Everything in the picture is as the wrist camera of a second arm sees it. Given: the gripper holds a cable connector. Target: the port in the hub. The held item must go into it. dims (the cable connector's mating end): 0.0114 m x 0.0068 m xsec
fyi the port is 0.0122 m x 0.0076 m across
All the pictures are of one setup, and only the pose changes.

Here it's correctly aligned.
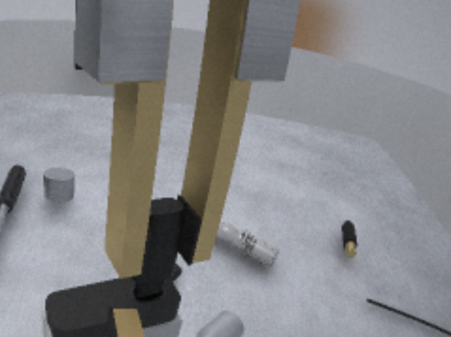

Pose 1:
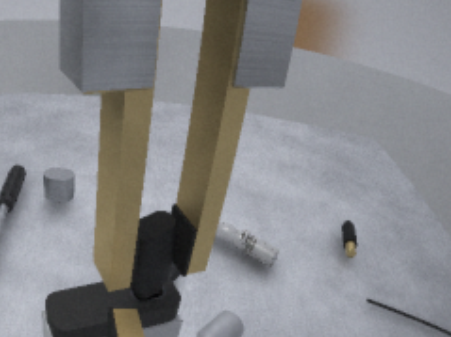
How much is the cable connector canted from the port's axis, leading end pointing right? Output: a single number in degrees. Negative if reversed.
2
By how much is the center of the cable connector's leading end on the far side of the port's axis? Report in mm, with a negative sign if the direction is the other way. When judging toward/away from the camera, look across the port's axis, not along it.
-1.8
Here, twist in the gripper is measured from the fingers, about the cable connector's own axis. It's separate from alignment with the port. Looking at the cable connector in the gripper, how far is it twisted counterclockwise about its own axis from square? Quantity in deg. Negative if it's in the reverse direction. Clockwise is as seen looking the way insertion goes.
13
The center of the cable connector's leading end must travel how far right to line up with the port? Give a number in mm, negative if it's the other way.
0.3
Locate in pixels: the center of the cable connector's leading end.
(148, 288)
